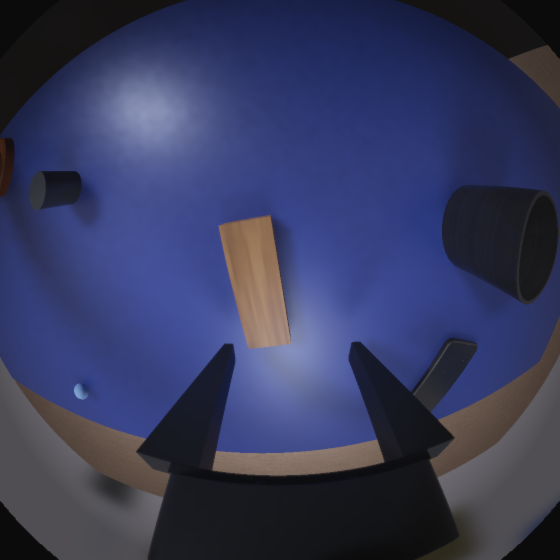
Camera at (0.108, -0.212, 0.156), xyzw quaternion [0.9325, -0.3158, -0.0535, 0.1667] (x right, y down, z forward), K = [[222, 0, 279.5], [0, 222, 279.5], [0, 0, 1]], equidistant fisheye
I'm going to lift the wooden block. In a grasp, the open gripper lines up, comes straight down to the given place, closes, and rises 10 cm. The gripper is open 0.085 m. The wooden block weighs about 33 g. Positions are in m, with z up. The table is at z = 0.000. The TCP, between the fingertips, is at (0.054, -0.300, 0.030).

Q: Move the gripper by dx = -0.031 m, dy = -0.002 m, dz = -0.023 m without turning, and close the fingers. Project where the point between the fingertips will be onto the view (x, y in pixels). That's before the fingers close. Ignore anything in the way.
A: (263, 354)

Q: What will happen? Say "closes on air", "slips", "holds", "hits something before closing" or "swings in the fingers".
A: closes on air
